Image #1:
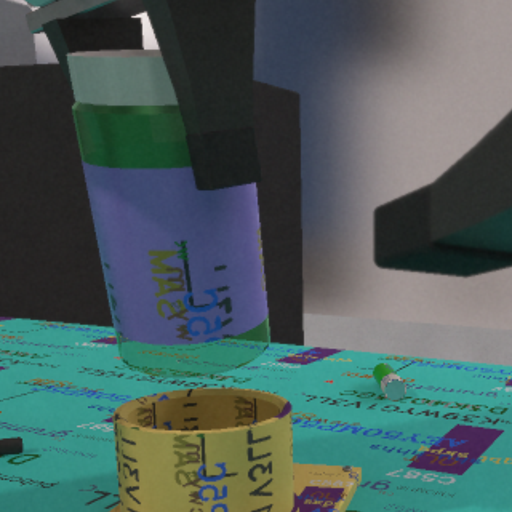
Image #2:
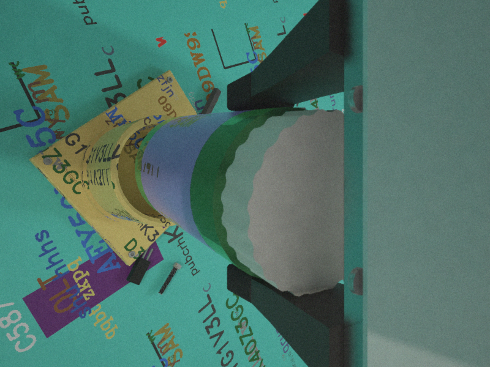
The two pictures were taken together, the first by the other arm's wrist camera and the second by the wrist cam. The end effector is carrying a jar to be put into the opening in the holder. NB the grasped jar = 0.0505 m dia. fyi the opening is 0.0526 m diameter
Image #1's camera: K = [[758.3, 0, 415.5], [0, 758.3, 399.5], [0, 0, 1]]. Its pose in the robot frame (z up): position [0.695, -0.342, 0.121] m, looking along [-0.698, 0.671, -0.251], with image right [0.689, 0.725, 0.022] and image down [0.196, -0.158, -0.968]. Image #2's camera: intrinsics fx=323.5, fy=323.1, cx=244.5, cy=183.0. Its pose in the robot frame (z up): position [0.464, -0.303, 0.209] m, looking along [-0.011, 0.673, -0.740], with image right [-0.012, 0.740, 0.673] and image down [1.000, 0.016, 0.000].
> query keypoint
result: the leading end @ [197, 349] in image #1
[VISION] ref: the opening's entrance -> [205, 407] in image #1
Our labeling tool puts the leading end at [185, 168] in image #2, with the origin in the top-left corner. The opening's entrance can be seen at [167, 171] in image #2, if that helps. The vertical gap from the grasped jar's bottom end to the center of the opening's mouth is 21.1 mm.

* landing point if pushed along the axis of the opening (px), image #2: [165, 169]
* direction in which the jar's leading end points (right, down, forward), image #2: [-0.53, -0.14, 0.83]
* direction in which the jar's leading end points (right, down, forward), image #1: [0.00, 0.89, 0.46]
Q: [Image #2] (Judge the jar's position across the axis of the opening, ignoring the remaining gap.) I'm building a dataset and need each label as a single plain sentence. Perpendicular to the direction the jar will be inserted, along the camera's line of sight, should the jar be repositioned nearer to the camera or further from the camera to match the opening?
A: It should be repositioned further from the camera.
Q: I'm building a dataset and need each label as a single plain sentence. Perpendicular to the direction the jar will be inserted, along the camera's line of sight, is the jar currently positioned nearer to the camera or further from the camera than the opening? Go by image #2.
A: It is positioned nearer to the camera.
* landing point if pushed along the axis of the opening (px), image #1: [200, 407]
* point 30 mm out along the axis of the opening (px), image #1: [200, 323]
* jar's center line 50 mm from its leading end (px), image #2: [237, 181]
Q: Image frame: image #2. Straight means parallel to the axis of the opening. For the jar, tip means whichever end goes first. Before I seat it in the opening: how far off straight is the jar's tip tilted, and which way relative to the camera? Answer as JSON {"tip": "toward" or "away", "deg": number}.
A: {"tip": "away", "deg": 10}
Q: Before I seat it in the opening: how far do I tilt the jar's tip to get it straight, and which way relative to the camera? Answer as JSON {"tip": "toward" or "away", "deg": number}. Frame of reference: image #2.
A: {"tip": "toward", "deg": 10}
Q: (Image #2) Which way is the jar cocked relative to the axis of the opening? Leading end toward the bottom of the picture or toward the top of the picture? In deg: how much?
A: up, 7 degrees
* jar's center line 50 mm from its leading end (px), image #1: [176, 204]
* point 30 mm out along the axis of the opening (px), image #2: [198, 169]
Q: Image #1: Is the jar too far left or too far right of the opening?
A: left
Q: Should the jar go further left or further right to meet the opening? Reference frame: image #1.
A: right
